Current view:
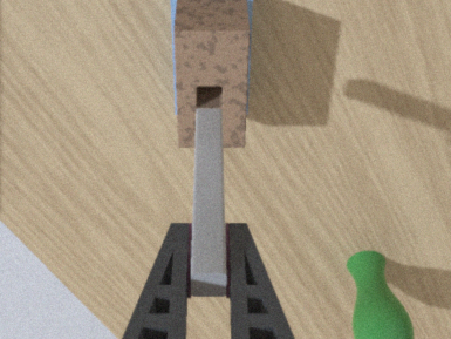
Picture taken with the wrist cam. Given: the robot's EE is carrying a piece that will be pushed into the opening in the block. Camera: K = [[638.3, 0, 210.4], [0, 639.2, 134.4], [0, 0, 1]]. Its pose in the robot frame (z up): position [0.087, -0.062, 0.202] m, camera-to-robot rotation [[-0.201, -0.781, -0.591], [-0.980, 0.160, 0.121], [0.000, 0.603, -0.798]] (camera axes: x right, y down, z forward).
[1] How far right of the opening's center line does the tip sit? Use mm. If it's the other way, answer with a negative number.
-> 0
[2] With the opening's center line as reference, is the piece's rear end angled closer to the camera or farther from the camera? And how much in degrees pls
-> 0 degrees
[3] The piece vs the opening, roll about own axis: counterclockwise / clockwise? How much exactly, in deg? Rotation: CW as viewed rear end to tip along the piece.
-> 0 degrees
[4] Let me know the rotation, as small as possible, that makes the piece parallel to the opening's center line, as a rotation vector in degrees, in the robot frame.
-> [0, 0, 0]
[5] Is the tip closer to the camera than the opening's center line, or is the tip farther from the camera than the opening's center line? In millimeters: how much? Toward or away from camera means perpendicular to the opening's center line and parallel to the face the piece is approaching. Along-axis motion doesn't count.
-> Closer, 5 mm
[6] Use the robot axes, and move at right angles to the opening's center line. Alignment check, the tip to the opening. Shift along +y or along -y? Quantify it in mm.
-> +y, 1 mm
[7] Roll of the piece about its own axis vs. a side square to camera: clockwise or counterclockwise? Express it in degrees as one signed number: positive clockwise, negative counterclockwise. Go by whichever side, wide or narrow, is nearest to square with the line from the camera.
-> 0
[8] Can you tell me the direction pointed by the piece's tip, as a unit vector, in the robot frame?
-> [0.00, 0.00, -1.00]
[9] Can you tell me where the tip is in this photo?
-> (209, 119)
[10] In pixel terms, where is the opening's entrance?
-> (209, 97)
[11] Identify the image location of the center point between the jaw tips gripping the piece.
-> (208, 231)
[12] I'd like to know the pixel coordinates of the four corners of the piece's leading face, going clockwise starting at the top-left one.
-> (195, 108), (222, 108), (222, 129), (196, 129)
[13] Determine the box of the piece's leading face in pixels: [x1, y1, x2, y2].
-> [195, 108, 222, 129]
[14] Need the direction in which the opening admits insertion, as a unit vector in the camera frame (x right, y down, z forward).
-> [0.00, -0.60, 0.80]
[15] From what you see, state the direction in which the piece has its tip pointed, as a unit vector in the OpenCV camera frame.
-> [0.00, -0.60, 0.80]
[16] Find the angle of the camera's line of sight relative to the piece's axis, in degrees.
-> 36 degrees
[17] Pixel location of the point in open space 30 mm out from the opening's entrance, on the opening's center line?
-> (209, 156)
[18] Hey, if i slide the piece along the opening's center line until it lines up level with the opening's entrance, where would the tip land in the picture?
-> (209, 85)
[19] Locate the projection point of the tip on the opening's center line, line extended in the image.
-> (209, 132)
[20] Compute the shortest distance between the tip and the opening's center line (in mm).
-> 5 mm
